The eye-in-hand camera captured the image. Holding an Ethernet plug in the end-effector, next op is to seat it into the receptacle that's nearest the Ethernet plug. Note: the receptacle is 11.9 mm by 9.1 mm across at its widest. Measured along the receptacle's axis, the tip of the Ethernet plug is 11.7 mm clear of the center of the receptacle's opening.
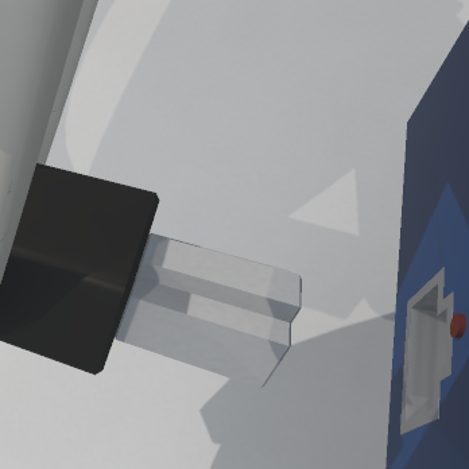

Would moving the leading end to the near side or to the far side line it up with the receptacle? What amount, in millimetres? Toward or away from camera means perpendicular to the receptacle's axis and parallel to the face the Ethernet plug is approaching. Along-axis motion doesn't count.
0.0 mm
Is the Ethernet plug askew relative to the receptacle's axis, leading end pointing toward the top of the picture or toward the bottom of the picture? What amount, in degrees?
8 deg down
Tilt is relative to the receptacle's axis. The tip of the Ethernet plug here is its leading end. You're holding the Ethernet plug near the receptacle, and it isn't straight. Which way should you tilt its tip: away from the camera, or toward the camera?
toward
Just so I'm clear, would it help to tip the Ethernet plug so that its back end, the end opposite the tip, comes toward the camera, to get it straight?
No
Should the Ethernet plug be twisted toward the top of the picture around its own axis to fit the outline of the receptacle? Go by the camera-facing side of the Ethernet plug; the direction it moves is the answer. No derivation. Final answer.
No
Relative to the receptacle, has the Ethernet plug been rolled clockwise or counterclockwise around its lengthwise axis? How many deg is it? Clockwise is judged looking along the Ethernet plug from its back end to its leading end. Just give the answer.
29 deg counterclockwise
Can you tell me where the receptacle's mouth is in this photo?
x=421, y=353
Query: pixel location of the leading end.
x=278, y=328
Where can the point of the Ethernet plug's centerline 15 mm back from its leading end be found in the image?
x=131, y=284
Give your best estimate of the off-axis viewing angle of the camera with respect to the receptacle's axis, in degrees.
75
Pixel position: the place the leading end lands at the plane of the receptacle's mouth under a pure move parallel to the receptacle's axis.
x=421, y=353
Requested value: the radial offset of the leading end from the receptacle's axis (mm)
0.1
